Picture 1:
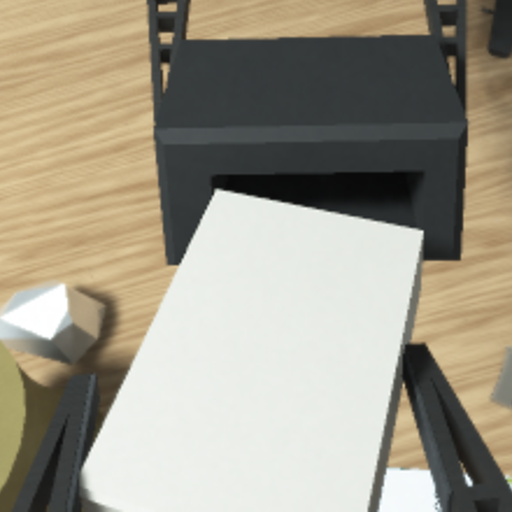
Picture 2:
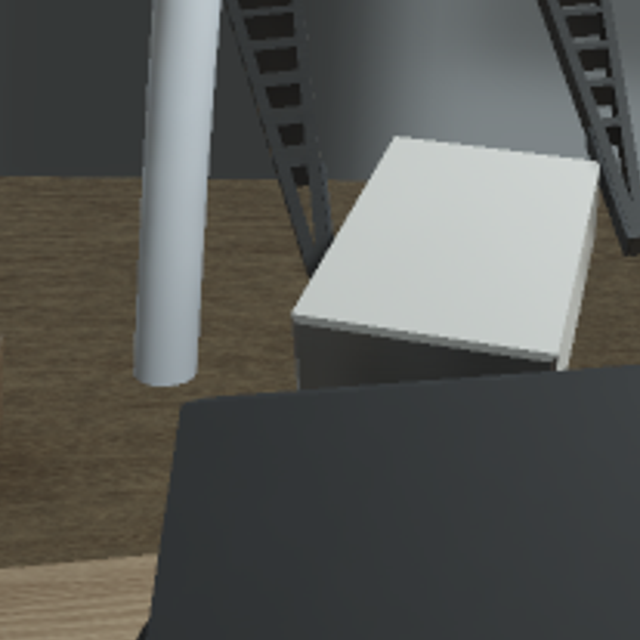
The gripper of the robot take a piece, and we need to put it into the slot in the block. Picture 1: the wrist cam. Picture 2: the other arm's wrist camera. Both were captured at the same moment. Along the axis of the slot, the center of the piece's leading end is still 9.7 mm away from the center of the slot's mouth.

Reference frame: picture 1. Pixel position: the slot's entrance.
(318, 214)
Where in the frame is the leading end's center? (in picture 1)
(319, 234)
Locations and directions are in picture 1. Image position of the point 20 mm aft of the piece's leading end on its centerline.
(288, 329)
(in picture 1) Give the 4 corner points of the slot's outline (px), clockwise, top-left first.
(210, 175), (425, 171), (422, 251), (216, 255)
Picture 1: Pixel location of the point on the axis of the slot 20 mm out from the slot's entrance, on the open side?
(321, 284)
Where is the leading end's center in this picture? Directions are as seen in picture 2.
(420, 381)
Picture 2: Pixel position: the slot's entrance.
(423, 452)
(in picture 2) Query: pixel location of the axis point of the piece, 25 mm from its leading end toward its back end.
(459, 278)
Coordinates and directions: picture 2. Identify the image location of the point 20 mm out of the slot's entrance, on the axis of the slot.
(418, 335)
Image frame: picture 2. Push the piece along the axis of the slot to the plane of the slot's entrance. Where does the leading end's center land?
(423, 441)
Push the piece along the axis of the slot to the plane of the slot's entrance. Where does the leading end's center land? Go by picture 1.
(317, 203)
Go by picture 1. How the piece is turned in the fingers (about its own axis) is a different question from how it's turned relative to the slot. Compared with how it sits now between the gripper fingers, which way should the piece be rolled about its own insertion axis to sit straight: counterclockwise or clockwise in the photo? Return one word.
clockwise
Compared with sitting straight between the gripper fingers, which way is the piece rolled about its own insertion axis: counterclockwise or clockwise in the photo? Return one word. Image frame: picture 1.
counterclockwise
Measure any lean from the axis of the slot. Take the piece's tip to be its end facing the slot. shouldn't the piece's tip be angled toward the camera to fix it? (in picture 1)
no
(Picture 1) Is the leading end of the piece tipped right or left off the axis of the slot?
Right
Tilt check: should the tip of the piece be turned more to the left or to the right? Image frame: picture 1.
left
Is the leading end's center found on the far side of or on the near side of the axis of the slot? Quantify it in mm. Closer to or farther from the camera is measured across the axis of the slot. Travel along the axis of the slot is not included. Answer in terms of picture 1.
Near side, 2.7 mm
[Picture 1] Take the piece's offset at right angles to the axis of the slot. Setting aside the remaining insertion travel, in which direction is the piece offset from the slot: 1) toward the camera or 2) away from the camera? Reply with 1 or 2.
1
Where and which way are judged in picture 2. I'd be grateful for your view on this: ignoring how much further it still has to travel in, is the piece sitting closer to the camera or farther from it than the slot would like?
closer
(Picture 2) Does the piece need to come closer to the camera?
No.
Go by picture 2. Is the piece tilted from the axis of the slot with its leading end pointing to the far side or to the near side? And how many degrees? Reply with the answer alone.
Near side, 14 degrees
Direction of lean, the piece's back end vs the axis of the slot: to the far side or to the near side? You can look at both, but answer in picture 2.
Far side
